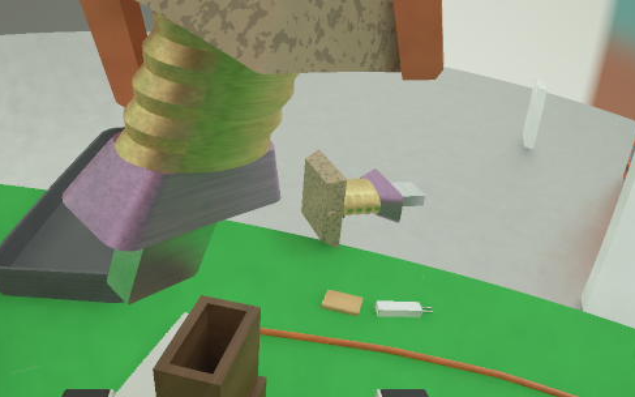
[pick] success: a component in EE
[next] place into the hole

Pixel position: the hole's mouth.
[209, 336]

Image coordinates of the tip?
[152, 280]

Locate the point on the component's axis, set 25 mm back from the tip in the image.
[182, 189]

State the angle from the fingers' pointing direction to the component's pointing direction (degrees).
32

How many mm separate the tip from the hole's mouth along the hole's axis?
13.9 mm

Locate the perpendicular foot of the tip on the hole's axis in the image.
[208, 287]

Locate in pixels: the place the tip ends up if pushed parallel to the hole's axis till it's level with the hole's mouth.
[157, 328]

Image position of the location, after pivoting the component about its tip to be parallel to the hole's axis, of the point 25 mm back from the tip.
[143, 178]

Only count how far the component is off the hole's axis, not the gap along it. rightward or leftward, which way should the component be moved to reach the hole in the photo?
rightward

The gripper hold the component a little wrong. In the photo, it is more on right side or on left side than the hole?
Left side

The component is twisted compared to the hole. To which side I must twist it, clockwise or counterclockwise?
Counterclockwise

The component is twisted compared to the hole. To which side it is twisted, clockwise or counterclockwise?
Clockwise

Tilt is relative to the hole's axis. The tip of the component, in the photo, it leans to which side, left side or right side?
left

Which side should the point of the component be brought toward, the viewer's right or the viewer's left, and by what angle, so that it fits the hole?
The viewer's right, 18°

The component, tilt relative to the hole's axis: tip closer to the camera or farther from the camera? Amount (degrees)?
8° farther

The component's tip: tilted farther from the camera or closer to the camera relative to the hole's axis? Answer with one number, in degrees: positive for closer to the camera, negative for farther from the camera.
-8

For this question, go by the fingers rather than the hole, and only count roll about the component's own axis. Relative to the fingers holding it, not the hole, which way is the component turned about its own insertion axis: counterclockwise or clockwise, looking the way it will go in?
Clockwise

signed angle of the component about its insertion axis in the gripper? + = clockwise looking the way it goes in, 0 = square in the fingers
+24°

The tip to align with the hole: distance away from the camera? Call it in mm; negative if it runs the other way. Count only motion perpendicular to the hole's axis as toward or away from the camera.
-4.3
